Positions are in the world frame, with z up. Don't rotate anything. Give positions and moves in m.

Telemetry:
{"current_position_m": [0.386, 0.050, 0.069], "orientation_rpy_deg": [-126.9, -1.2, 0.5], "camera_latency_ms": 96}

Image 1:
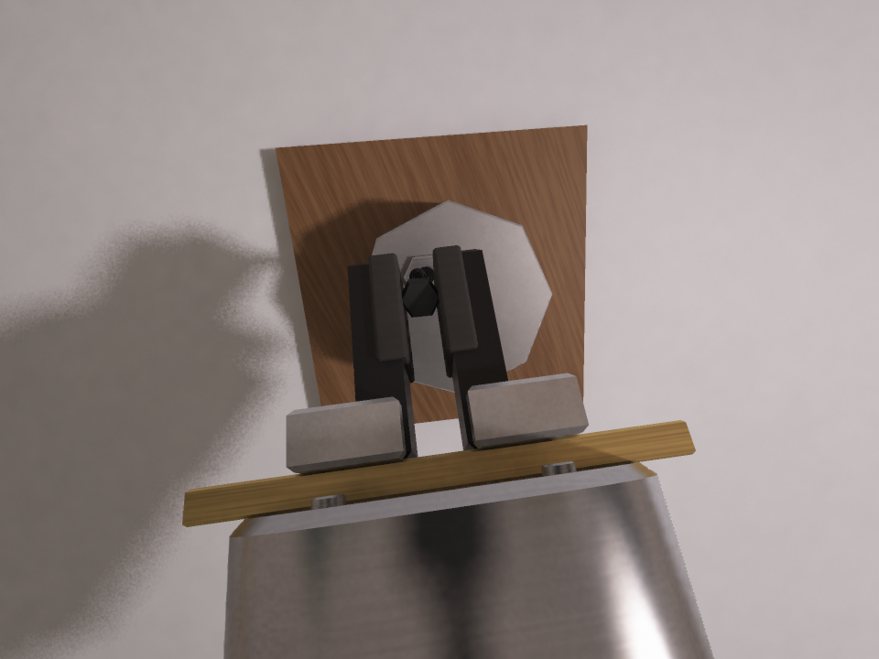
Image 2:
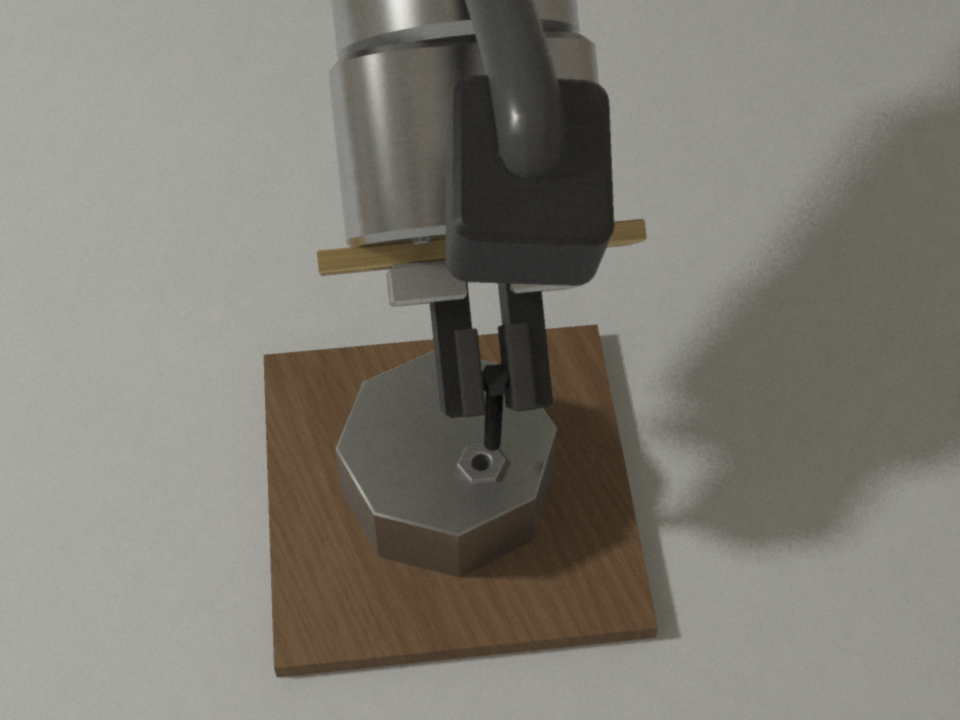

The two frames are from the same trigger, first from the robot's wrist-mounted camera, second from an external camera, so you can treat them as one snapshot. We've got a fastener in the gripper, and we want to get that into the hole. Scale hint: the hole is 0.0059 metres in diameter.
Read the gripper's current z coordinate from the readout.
0.069 m
